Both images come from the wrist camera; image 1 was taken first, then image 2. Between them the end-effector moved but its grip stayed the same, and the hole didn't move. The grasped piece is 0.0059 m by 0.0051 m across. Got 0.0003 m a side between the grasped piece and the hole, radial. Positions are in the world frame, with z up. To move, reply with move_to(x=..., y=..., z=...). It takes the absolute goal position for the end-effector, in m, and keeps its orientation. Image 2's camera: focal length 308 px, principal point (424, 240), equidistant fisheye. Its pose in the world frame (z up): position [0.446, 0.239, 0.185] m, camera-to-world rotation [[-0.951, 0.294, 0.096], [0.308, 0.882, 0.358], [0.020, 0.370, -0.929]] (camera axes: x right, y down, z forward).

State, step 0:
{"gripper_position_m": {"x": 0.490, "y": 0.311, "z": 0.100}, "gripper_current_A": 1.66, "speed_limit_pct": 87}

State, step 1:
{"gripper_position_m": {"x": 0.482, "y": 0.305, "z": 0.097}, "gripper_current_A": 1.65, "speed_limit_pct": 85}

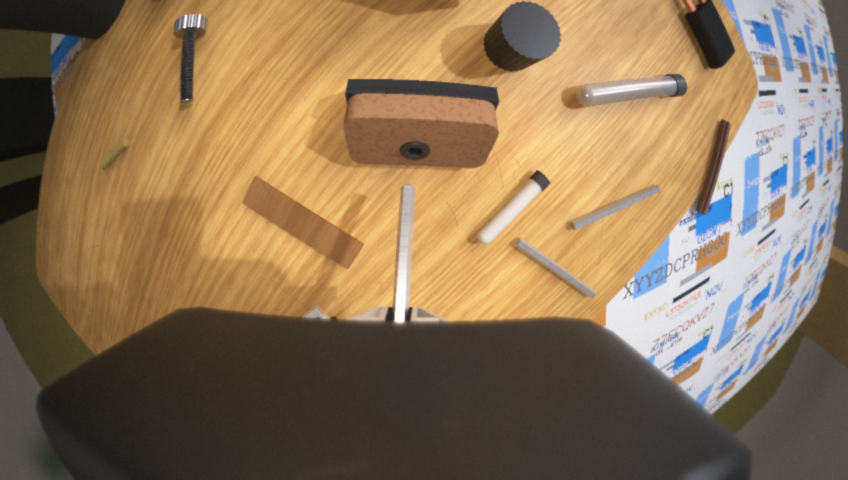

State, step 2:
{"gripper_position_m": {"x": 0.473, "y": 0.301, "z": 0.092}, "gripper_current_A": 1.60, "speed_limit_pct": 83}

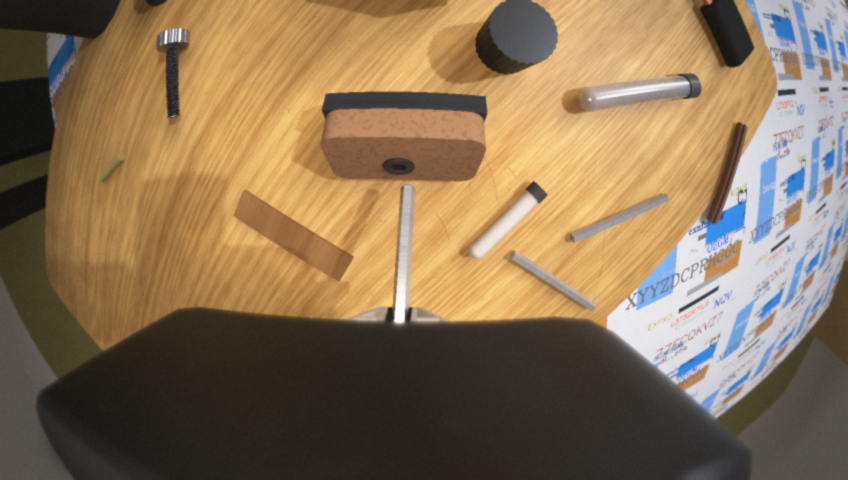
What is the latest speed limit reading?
83%
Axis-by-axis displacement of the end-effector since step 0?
{"x": -0.017, "y": -0.010, "z": -0.008}
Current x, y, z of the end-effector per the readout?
{"x": 0.473, "y": 0.301, "z": 0.092}
